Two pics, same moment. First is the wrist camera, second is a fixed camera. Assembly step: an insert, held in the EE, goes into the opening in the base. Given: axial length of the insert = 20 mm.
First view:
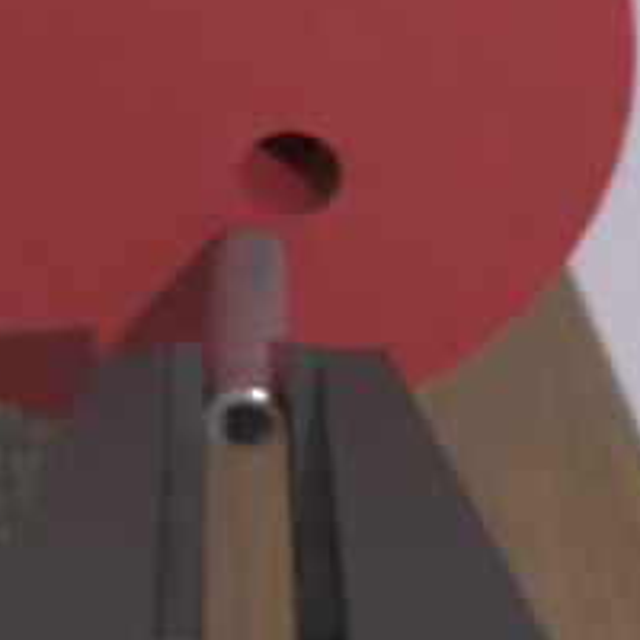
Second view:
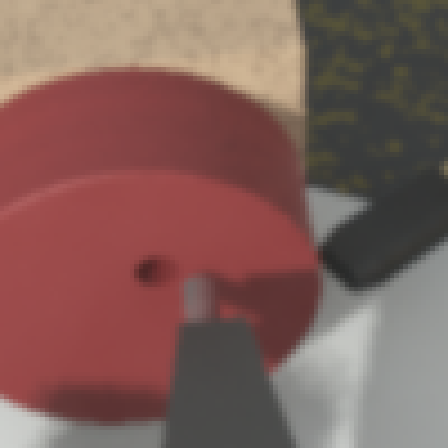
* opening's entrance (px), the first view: [290, 175]
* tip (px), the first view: [248, 260]
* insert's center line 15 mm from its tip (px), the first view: [245, 375]
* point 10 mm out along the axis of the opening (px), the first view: [291, 246]
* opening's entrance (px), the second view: [157, 271]
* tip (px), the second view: [199, 287]
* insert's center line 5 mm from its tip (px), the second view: [201, 306]
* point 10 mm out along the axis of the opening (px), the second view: [161, 311]
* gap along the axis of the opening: 2 mm
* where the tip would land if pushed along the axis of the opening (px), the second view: [198, 279]
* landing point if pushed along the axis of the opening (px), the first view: [248, 247]
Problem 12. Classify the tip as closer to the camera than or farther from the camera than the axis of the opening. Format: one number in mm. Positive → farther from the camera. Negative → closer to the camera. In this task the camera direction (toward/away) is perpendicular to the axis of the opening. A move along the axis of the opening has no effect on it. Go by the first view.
8
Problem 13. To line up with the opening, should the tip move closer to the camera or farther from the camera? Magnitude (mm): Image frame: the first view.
8 mm closer
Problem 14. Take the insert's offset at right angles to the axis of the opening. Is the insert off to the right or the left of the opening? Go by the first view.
It's off to the left.
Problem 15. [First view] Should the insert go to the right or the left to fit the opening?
It should go to the right.
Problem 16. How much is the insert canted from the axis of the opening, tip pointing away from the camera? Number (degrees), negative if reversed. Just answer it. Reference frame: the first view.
0.0
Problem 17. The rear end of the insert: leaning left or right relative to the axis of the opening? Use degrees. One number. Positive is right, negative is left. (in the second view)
0.0
